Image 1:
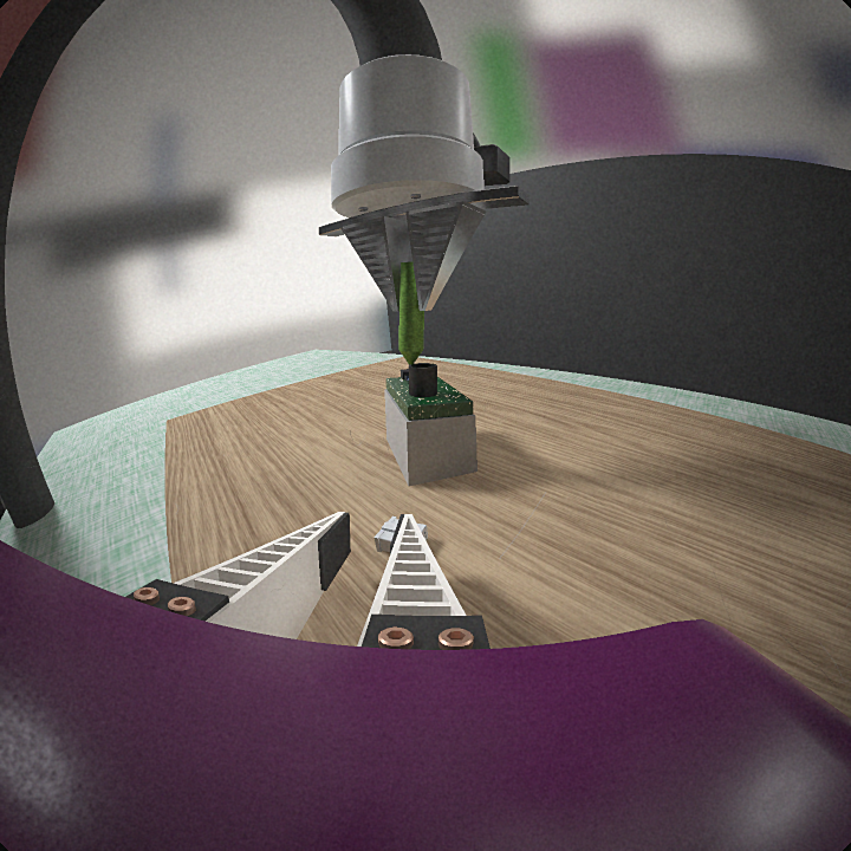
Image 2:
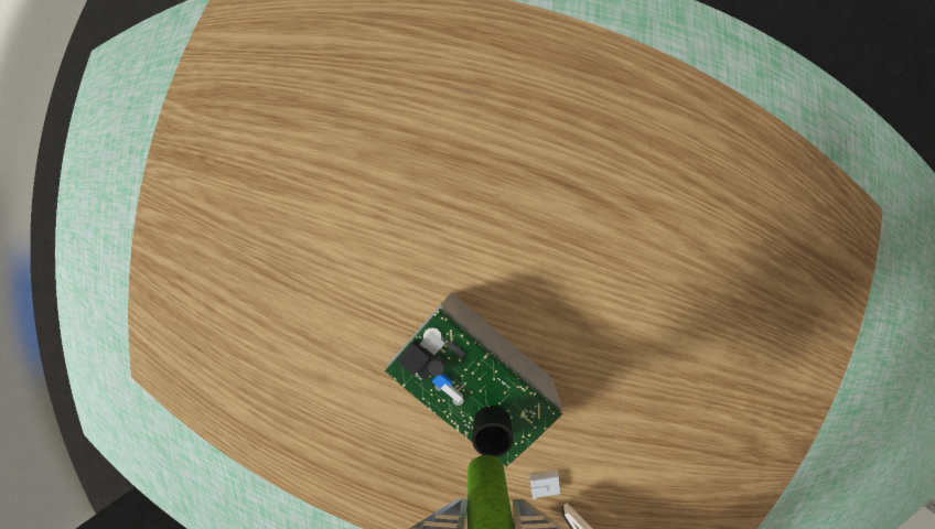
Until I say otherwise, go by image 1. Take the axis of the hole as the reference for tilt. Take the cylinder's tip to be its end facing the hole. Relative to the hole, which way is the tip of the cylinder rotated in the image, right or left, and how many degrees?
Left, 2 degrees
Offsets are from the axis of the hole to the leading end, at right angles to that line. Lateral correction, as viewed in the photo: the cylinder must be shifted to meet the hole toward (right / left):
Right
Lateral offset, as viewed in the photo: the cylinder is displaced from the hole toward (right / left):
Left
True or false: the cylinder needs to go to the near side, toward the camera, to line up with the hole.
False
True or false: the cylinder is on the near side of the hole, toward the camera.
True
